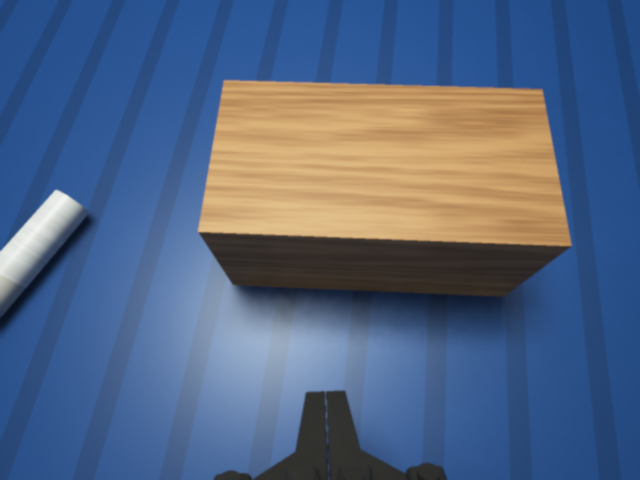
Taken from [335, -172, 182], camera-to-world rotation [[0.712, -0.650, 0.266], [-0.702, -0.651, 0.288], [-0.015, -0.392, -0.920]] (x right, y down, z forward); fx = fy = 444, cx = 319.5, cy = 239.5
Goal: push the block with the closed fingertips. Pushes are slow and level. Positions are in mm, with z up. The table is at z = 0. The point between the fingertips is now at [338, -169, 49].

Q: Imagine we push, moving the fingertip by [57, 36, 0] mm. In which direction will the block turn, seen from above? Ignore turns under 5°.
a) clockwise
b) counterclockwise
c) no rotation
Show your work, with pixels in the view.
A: The push goes from [326, 412] to [369, 202].
In the view, it goes mostly up.
The center of mass is at [373, 195]. Projected to the push's height, it's at [379, 166].
The push's line passes through the center of mass.
Pushing up, through the center of mass, slides it with almost no turn.
Answer: c

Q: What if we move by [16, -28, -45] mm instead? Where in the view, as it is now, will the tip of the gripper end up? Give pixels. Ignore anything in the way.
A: [412, 441]
